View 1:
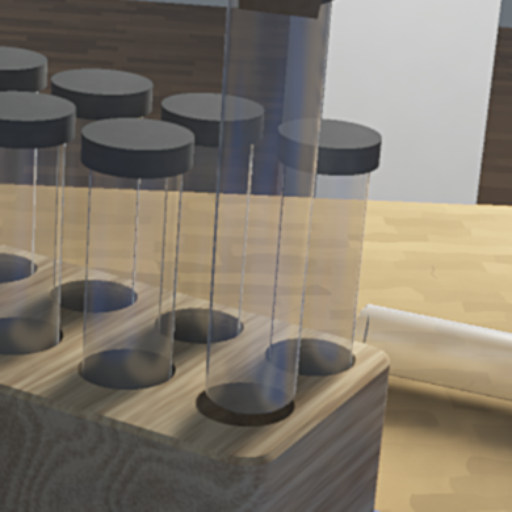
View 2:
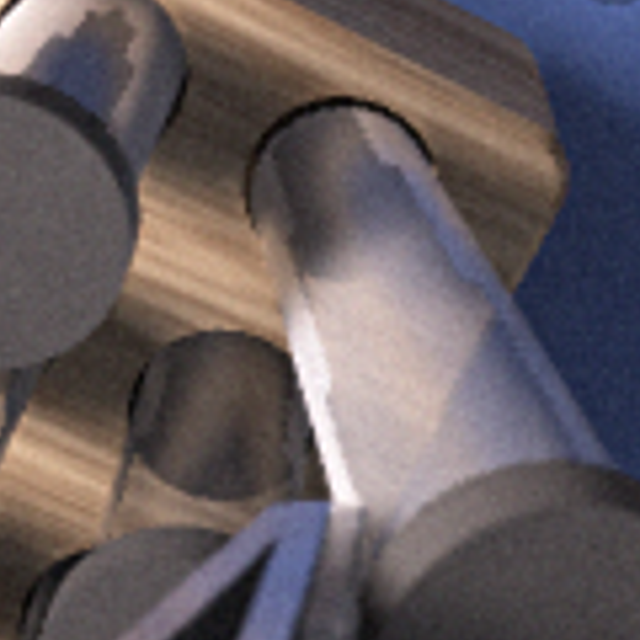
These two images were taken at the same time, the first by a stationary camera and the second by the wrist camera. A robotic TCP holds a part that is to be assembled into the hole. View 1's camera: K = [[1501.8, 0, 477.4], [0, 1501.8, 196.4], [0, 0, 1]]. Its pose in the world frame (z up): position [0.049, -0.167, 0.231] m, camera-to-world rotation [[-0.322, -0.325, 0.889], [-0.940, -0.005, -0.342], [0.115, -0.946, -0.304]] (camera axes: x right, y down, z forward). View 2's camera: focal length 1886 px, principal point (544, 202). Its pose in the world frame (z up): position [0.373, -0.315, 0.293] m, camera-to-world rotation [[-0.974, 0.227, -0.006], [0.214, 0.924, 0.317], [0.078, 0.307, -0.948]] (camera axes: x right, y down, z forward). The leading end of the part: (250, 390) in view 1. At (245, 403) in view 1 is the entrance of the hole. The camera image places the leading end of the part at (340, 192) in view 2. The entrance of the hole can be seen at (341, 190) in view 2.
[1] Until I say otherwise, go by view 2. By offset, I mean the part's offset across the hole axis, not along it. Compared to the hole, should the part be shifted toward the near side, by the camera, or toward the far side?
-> Toward the far side, 1.0 mm.
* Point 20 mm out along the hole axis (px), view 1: (250, 333)
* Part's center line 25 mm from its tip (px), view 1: (256, 308)
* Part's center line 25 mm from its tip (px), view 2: (368, 255)
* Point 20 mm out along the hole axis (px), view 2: (338, 240)
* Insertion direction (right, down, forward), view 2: [-0.08, -0.31, 0.95]
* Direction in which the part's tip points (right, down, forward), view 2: [-0.23, -0.30, 0.92]
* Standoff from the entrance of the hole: 3.9 mm
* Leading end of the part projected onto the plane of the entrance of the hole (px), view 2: (341, 183)
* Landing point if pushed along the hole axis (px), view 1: (249, 404)
